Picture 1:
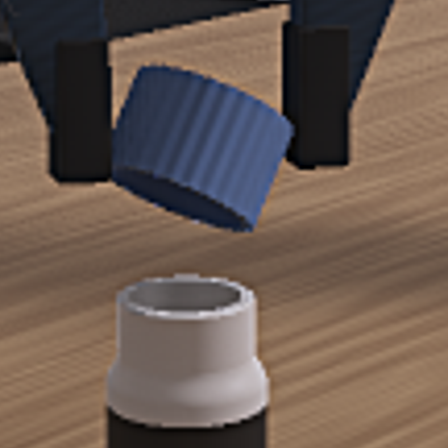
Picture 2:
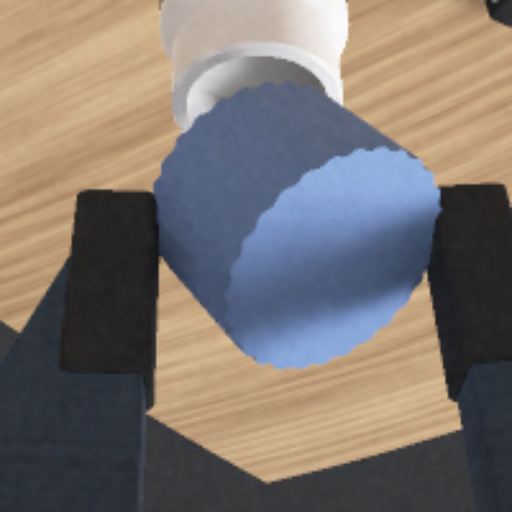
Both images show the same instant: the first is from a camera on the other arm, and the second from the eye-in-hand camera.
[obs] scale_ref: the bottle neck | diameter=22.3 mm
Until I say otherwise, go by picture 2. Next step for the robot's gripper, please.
Tilt the held lid's rear end 30° left and 18° to the far side, pivoting on its leading end. Move the held lid 0.5 mm right and 2.8 mm to the far side. Then push it straight on.
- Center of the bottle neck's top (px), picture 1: (184, 295)
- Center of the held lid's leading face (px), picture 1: (174, 198)
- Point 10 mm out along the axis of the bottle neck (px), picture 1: (184, 236)
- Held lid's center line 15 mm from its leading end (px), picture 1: (209, 114)
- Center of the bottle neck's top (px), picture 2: (257, 106)
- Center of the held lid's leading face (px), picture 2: (255, 188)
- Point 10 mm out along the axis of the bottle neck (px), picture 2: (259, 166)
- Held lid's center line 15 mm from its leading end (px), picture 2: (328, 252)
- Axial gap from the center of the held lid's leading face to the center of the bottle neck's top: 15.6 mm
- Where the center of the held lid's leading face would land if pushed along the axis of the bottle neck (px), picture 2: (252, 91)
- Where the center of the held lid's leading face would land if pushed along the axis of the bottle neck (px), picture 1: (176, 290)
